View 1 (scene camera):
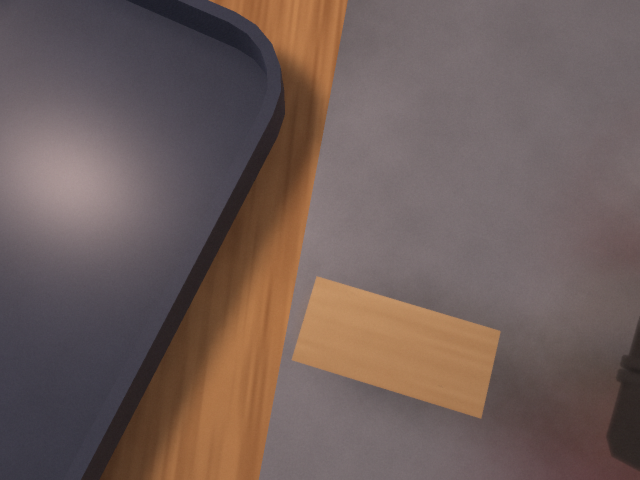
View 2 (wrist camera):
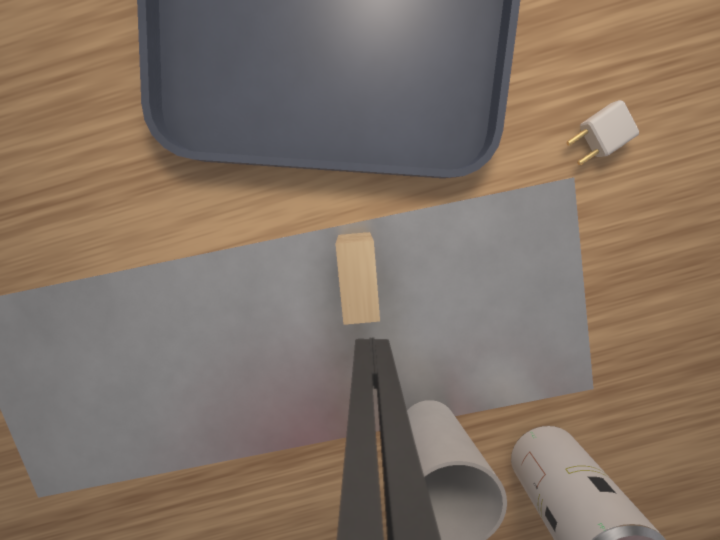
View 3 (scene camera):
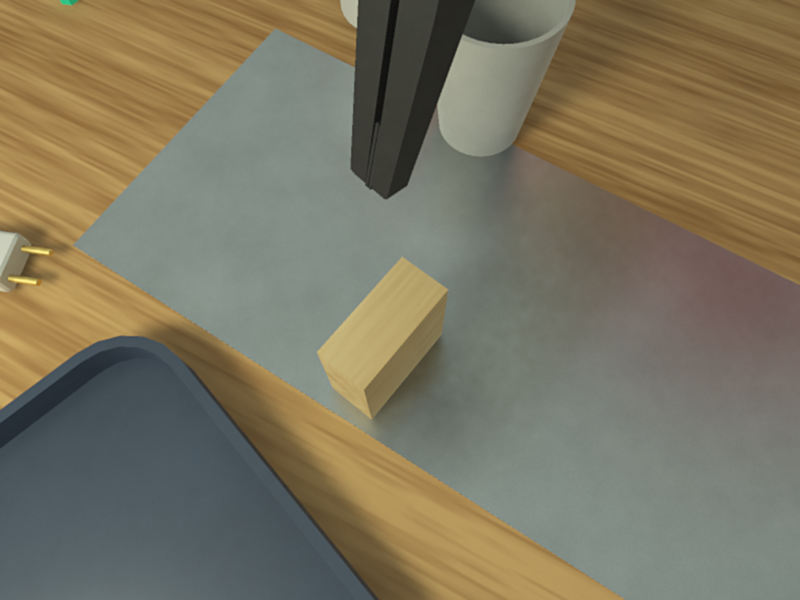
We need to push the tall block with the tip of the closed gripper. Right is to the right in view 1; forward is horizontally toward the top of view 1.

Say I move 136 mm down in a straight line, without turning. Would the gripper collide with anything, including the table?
Yes.
